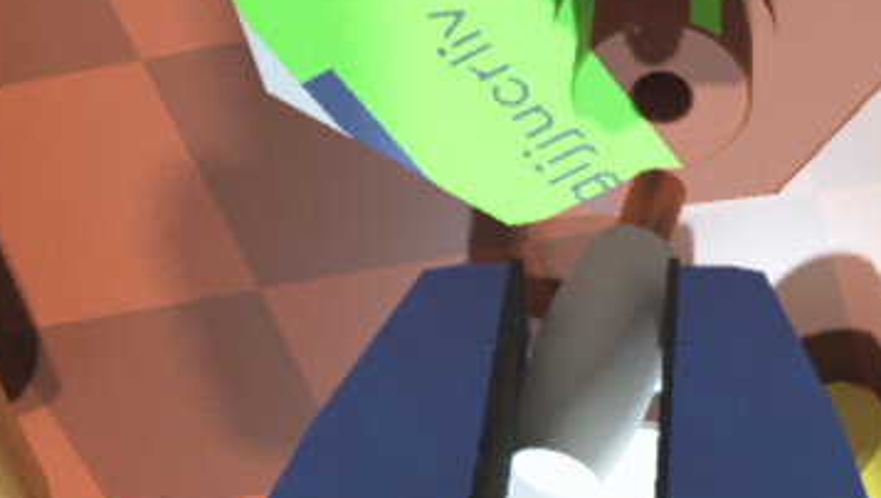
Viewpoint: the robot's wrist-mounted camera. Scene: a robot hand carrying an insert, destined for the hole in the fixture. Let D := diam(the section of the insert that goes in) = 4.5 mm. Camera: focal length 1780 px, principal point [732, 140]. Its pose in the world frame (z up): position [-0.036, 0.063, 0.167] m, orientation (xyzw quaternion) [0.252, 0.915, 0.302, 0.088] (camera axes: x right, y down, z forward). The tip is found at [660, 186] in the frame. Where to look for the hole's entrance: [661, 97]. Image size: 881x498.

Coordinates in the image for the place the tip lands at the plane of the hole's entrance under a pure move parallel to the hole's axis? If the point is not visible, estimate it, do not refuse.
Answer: [664, 130]

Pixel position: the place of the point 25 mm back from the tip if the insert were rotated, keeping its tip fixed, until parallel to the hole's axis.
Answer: [645, 413]

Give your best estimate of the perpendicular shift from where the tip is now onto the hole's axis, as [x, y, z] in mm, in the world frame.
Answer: [-1.6, -3.0, 0.0]

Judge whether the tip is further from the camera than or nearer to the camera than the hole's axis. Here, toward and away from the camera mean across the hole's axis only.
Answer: further

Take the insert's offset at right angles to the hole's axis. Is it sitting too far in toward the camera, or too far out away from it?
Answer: Too far out away from it

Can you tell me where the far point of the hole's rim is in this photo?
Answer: [659, 122]

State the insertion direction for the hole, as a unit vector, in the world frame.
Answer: [0.00, 0.00, -1.00]

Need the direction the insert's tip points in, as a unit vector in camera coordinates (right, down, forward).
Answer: [0.25, -0.74, 0.62]

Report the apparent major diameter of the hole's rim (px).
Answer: 61 px

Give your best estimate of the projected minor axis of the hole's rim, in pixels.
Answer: 49 px

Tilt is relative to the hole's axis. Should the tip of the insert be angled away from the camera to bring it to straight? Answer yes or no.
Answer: yes

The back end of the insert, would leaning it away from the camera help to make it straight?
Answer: No

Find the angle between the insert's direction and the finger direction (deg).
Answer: 19 deg

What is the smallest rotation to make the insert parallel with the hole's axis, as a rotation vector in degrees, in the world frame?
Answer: [4, -19, 0]

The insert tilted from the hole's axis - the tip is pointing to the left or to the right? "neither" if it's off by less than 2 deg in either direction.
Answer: right

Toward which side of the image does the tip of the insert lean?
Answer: Right

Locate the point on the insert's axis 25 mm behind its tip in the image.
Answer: [562, 454]

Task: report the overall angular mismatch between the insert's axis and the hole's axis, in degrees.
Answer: 19 deg

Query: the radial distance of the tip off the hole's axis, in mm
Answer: 3 mm
